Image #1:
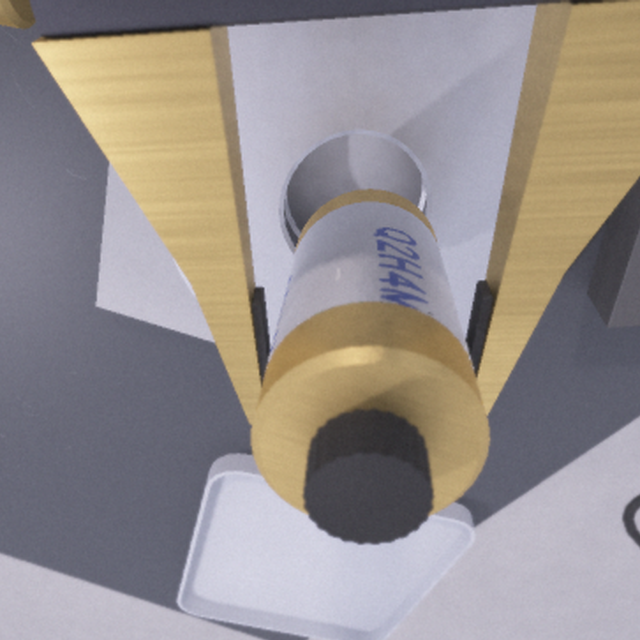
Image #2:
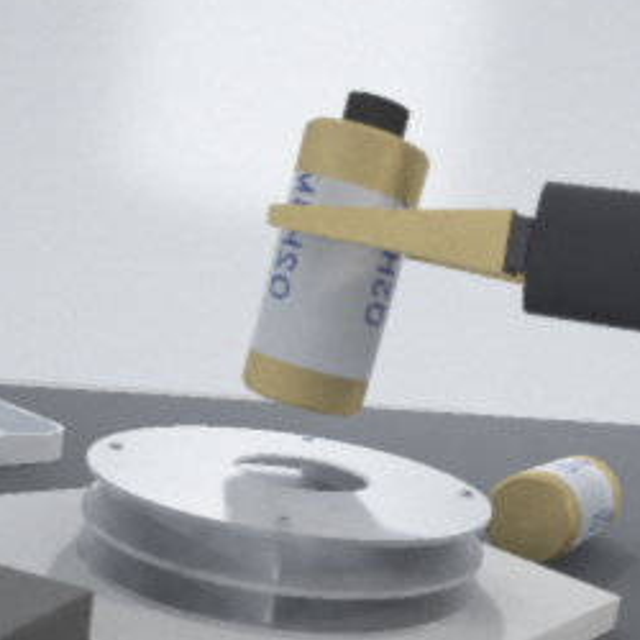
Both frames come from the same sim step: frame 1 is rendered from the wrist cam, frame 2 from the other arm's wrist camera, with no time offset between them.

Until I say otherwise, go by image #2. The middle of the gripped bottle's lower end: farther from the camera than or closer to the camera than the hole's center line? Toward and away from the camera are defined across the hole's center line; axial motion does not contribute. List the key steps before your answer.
Image #2: leading end at (300, 399), hole at (303, 471)
Image #1: leading end at (365, 261), hole at (354, 213)
Let g be the gap along the axis, d the offset away from image #2's camera, and s the offset to the right in image #2
s ≈ -5.1 mm
In image #2 it looks 25.5 mm out along the axis: 0.97 g + 0.23 d = 25.5
In image #1 it looks 2.9 mm across the axis (right is positive): -0.94 d - 0.33 s = 2.9
Solving: g = 26.6 mm, d = -1.3 mm
Answer: Closer
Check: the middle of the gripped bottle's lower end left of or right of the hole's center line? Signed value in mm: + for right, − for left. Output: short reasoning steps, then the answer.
Leading end at (300, 399), hole at (303, 471)
Gap along the axis ≈ 26.6 mm
Pushed straight in, it lands at (289, 470)
Its miss has a component of 14.0 px left
Scale that way ≈ 2.73 px/mm
Offset = 14.0 / 2.73 = 5.1 mm
Answer: -5.1
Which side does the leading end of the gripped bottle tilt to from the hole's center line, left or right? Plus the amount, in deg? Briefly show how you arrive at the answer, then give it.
Leading end at (300, 399)
50 mm back along its center line: (336, 263)
If it were straight, that would be at (322, 260)
The difference has a component of 14.8 px right
At about 2.87 px/mm, that's 14.8 / 2.87 = 5.2 mm
Its rear end leans asin(5.2 / 50) = 6° that way, so its leading end points left
Answer: Left, 6°
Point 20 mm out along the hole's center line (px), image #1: (355, 239)
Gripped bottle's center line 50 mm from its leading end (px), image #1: (366, 340)
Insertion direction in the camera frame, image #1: [0.07, -0.71, 0.70]
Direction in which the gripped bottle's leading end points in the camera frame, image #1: [0.10, -0.64, 0.76]
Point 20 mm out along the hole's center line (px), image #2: (312, 418)
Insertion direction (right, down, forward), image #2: [-0.18, 0.97, 0.17]
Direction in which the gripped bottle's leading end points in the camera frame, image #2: [-0.28, 0.95, 0.16]
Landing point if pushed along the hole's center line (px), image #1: (363, 225)
